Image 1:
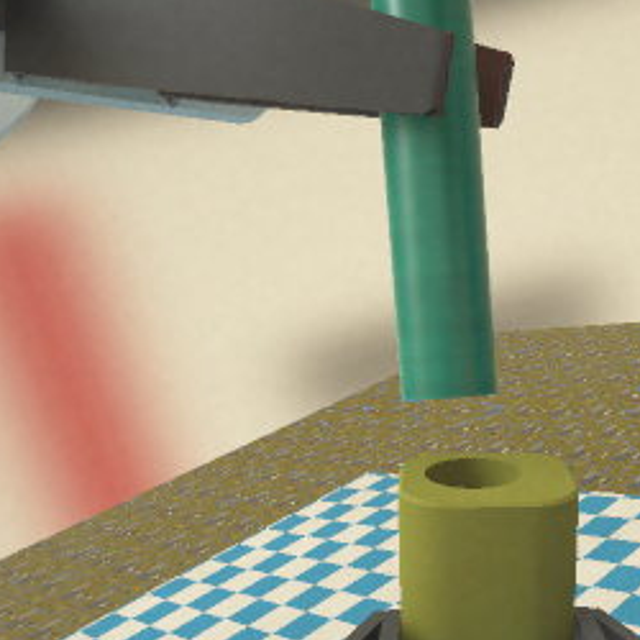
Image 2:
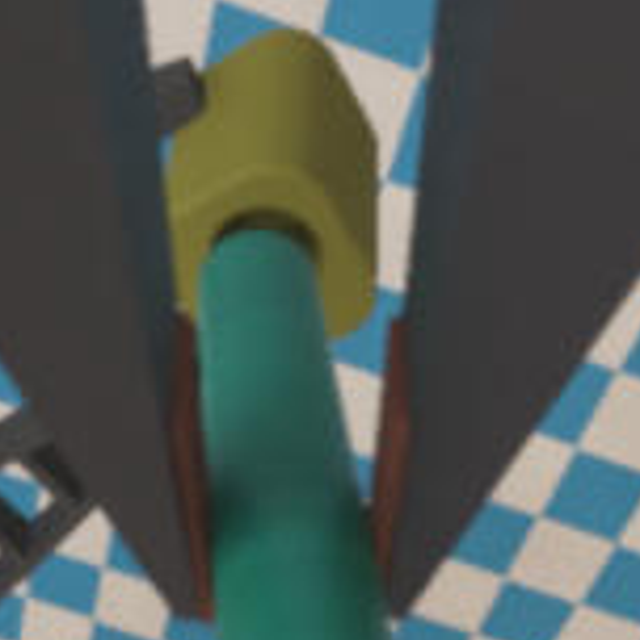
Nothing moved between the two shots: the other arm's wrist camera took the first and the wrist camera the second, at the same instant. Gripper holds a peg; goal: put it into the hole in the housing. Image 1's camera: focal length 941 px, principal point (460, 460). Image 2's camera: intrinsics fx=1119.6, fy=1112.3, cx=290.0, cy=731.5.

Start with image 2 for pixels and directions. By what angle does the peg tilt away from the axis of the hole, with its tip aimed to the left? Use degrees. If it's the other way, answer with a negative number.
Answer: 7
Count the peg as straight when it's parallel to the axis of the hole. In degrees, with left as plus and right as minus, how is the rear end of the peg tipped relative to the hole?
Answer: -7°
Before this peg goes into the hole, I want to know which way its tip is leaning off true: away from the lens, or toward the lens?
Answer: Away from the lens
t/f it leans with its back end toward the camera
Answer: true
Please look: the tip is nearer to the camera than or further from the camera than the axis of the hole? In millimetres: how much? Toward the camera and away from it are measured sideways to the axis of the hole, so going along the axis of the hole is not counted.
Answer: Nearer, 4 mm
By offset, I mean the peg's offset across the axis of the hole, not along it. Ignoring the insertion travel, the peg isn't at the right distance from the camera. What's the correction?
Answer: Move it farther from the camera.
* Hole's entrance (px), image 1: (473, 472)
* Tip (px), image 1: (449, 396)
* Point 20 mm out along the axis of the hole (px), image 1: (473, 346)
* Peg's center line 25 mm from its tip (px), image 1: (438, 232)
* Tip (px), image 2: (257, 290)
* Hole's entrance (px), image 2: (266, 261)
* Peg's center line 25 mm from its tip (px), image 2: (272, 400)
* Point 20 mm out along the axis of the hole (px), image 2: (256, 360)
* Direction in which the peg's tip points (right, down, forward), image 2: [-0.08, -0.74, 0.66]
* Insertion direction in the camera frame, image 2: [0.05, -0.84, 0.54]
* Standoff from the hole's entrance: 12 mm
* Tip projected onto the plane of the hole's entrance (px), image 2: (263, 233)
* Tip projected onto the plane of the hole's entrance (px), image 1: (450, 469)
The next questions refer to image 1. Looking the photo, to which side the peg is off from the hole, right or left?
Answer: Left
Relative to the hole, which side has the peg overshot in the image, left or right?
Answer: Left
